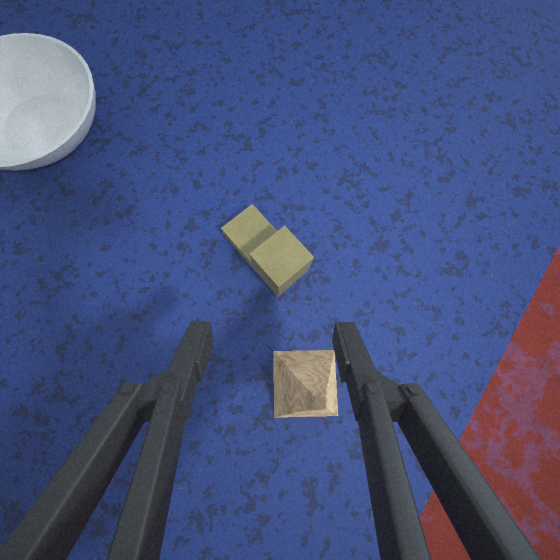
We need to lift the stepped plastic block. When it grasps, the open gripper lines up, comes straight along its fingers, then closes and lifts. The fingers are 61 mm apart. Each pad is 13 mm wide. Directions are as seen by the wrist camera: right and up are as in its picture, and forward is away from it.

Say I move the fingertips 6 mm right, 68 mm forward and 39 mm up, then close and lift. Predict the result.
It's held firmly, and lifts cleanly.

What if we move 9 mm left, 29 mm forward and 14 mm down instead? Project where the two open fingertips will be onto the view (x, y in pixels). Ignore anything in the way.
(209, 344) and (310, 345)

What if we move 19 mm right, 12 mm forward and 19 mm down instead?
(252, 361) and (363, 362)
